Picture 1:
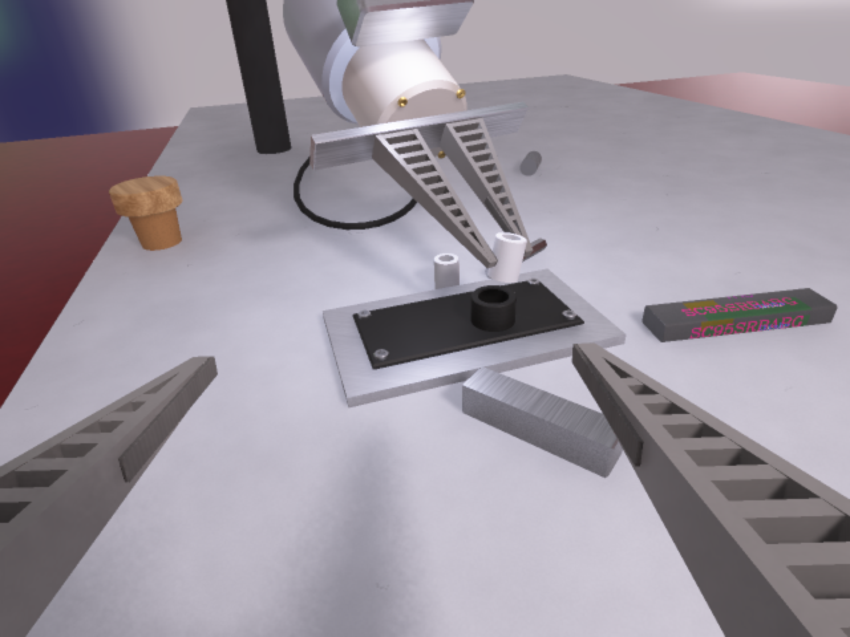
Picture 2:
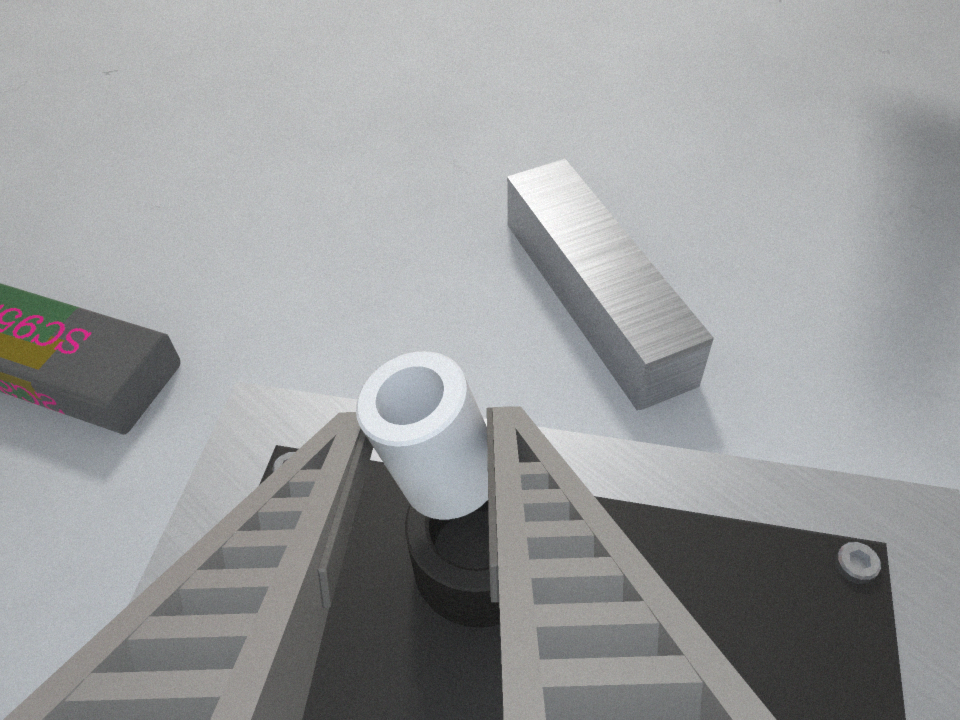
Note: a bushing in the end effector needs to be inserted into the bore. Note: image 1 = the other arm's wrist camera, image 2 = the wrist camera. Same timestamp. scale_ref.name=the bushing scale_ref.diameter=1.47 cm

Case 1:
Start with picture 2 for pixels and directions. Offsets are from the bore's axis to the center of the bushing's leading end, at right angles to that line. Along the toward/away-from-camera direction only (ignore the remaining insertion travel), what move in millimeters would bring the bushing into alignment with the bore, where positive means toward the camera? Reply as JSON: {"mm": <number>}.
{"mm": 3}
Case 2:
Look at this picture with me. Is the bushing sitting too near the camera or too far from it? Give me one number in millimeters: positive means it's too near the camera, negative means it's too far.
-3 mm
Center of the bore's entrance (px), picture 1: [493, 295]
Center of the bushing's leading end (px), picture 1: [502, 276]
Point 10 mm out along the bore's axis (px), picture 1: [494, 277]
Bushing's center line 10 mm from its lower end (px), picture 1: [507, 257]
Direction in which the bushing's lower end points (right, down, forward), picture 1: [-0.14, 0.89, 0.42]
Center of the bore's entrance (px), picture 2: [477, 521]
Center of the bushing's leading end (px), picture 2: [451, 473]
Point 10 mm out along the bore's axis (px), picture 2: [474, 488]
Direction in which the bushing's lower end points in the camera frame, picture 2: [0.24, 0.61, 0.76]
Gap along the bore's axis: 10 mm
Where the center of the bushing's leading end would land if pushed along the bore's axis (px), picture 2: [455, 507]
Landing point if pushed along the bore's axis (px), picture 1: [502, 295]
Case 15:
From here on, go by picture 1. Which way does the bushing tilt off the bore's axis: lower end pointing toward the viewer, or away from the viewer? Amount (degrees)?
Toward, 7.4°
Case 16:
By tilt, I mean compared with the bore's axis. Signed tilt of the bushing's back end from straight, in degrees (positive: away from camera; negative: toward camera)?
+7.4°
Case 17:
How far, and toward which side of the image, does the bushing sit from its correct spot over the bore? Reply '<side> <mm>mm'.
right 4mm
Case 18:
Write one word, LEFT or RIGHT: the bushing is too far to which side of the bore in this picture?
RIGHT
